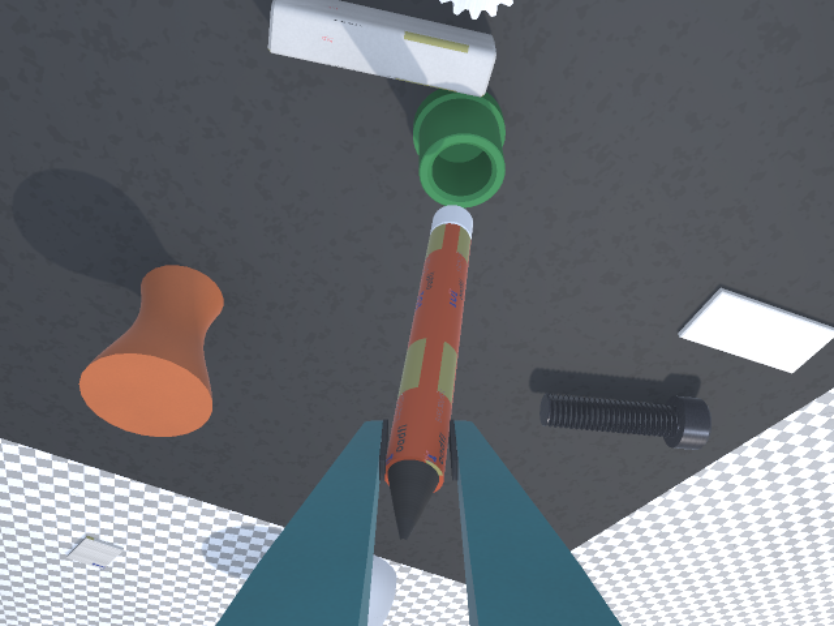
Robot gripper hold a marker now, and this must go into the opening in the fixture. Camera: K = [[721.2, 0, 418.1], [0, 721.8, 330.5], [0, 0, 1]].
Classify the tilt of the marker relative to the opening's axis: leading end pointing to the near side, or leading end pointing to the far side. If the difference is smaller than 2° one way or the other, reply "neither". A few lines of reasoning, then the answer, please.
Leading end at (453, 221)
50 mm back along its center line: (436, 325)
If it were straight, that would be at (459, 338)
The difference has a component of 13.3 px to the near side
At about 2.83 px/mm, that's 13.3 / 2.83 = 4.7 mm
Its tail end leans asin(4.7 / 50) = 5° that way, so its leading end points to the far side
Answer: Far side
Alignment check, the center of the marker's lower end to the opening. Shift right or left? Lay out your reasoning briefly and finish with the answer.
Leading end at (453, 221), opening at (462, 173)
Gap along the axis ≈ 20.2 mm
Pushed straight in, it lands at (451, 183)
Its miss has a component of 11.8 px left
Scale that way ≈ 3.13 px/mm
Offset = 11.8 / 3.13 = 3.8 mm
Answer: Right
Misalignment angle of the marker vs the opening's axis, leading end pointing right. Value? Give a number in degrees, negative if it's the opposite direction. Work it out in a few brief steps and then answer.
Leading end at (453, 221)
50 mm back along its center line: (436, 325)
If it were straight, that would be at (459, 338)
The difference has a component of 21.8 px left
At about 3.98 px/mm, that's 21.8 / 3.98 = 5.5 mm
Its tail end leans asin(5.5 / 50) = 6° that way, so its leading end points right
Answer: 6
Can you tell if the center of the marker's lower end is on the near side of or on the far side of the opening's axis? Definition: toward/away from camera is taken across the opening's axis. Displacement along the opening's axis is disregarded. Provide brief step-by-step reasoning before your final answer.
Leading end at (453, 221), opening at (462, 173)
Gap along the axis ≈ 20.2 mm
Pushed straight in, it lands at (451, 183)
Its miss has a component of 9.9 px to the far side
Scale that way ≈ 2.68 px/mm
Offset = 9.9 / 2.68 = 3.7 mm
Answer: Far side
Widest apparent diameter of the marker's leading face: 33 px
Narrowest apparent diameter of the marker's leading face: 29 px
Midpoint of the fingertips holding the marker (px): (418, 427)
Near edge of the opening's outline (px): (460, 146)
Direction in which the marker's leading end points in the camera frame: [0.12, -0.64, 0.76]
